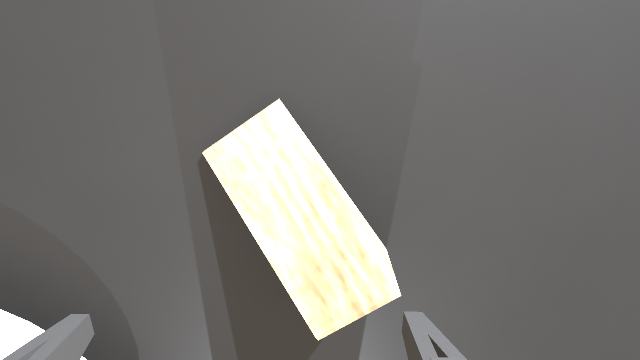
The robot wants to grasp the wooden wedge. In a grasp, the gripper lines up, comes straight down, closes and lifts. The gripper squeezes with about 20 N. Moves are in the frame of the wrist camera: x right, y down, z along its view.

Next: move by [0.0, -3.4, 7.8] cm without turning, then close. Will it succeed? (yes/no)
no
